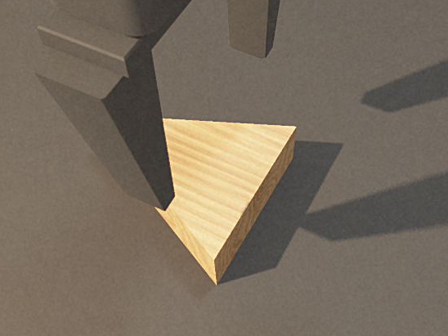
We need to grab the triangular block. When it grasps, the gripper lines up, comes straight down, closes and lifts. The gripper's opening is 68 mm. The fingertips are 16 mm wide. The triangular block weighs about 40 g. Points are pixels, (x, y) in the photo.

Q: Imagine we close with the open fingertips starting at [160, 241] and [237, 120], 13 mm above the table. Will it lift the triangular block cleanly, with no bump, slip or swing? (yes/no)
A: yes
